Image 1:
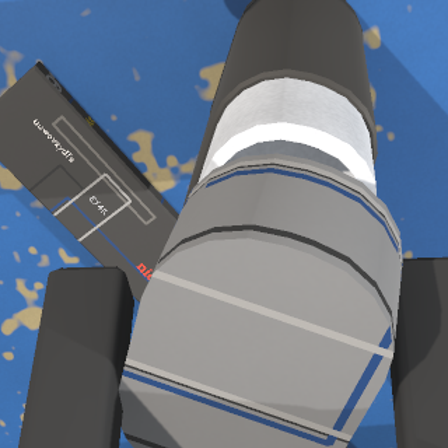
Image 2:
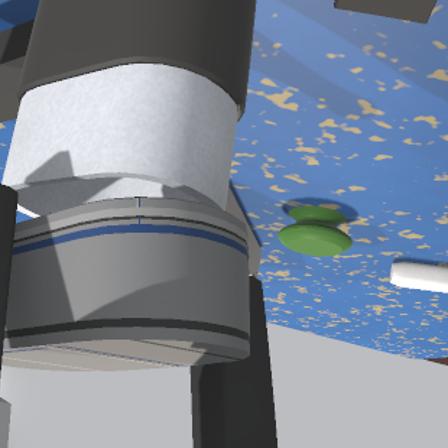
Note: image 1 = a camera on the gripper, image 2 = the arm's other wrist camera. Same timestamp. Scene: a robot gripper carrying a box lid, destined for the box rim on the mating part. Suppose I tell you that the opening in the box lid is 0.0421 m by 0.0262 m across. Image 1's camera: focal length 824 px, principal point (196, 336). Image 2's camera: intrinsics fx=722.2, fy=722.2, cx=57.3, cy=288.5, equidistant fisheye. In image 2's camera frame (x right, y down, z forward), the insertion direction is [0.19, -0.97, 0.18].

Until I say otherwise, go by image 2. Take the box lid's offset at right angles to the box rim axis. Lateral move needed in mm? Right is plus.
-1 mm

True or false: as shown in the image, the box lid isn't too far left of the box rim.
True

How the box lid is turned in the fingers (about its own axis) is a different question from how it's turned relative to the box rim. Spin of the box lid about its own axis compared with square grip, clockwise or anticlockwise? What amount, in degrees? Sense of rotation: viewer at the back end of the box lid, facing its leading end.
19° clockwise

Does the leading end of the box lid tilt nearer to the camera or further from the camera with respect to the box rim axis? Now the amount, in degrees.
2° further

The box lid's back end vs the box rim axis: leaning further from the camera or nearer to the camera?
Nearer

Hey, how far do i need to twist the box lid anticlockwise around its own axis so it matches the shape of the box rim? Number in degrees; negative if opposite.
-2

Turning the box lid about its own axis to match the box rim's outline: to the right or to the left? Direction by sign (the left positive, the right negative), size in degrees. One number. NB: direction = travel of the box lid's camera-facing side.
-2

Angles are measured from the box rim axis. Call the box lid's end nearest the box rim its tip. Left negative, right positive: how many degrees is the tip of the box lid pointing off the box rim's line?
-9°

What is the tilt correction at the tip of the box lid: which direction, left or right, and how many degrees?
Right, 9°

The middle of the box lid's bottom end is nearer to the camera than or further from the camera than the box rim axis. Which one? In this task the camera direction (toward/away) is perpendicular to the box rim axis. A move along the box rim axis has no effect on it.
Nearer

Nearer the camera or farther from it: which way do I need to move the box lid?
Farther from it.
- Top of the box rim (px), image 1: (266, 254)
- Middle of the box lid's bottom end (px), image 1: (268, 296)
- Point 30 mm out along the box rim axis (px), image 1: (253, 379)
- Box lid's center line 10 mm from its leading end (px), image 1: (255, 341)
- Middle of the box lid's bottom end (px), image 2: (106, 239)
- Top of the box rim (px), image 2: (106, 206)
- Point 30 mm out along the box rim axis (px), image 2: (72, 383)
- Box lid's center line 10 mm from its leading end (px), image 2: (104, 300)
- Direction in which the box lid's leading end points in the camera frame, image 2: [0.04, -0.98, 0.21]
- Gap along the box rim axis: 7 mm
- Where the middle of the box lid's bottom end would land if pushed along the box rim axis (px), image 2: (113, 201)
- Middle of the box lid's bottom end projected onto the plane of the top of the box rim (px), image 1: (270, 273)

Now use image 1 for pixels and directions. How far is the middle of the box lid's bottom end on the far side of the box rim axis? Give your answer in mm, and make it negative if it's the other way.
+3

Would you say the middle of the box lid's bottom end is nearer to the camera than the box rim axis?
No
